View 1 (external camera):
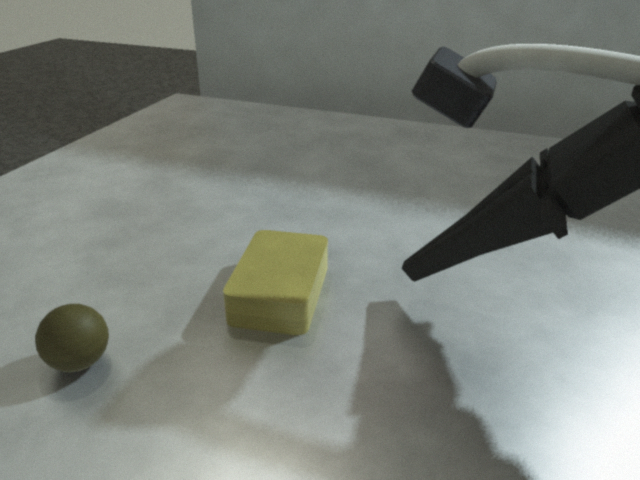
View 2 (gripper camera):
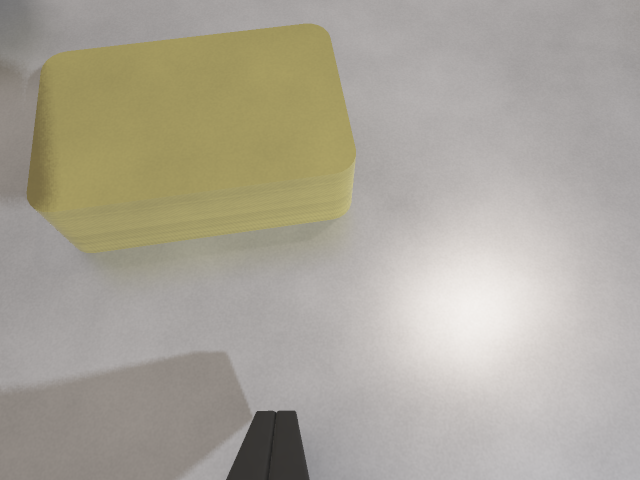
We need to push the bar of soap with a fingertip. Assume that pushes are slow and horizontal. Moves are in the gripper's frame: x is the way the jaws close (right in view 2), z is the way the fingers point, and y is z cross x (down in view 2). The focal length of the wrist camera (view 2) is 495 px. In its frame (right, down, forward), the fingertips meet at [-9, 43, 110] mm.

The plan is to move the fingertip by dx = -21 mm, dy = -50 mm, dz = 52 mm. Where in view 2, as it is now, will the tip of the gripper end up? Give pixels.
[208, 163]

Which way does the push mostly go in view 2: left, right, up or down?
up

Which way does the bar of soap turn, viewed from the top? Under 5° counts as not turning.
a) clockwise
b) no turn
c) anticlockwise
b
